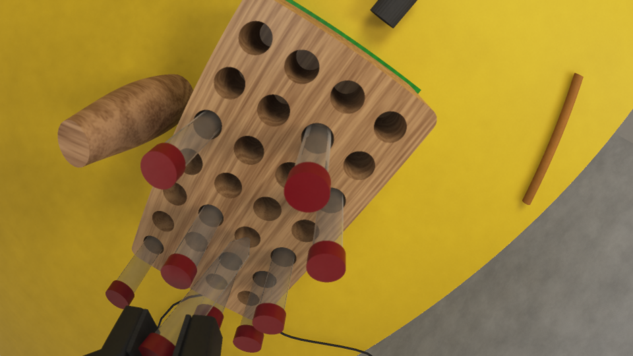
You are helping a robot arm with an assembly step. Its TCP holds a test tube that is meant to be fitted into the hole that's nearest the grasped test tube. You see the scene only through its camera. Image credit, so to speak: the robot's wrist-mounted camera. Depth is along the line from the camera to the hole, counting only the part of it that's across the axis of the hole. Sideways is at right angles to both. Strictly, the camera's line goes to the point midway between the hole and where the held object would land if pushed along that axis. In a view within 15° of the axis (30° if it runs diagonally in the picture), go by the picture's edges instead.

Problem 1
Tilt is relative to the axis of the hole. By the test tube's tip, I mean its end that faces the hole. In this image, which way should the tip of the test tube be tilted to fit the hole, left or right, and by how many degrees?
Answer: Left, 11 degrees
